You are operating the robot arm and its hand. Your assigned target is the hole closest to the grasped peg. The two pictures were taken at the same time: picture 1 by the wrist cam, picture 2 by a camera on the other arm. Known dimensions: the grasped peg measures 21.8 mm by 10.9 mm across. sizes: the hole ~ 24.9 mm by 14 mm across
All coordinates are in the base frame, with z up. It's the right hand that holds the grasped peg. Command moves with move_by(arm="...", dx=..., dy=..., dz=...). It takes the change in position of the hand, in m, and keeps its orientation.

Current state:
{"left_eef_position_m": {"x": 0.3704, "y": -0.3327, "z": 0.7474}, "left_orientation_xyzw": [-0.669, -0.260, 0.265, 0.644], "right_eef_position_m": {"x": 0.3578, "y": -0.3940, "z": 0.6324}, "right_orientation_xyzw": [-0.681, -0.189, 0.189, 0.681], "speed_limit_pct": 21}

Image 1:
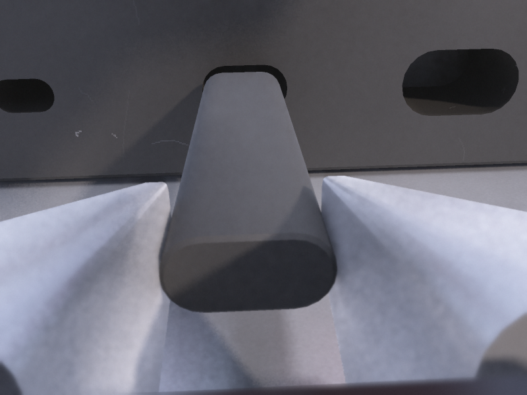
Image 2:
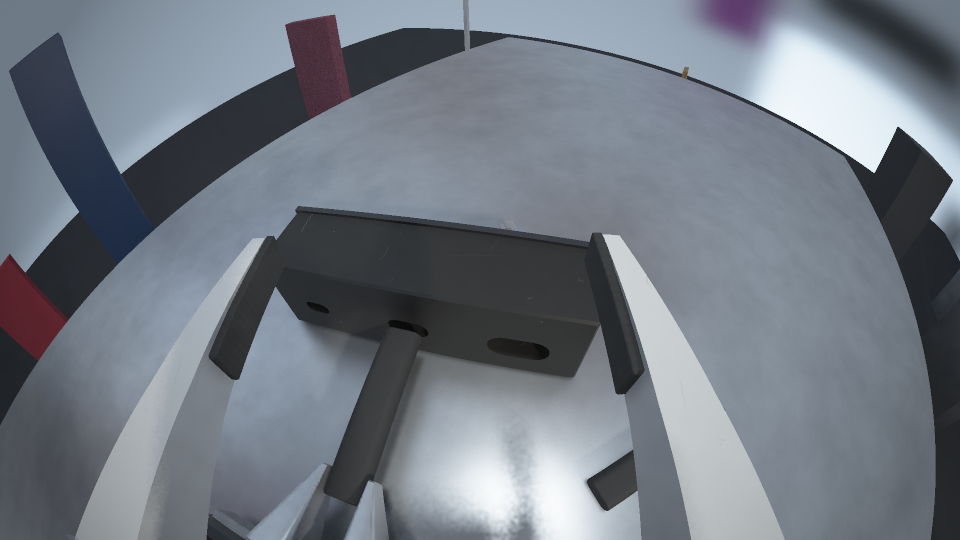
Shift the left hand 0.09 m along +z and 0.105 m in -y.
move_by(arm="left", dx=0.0000, dy=-0.1050, dz=0.0900)
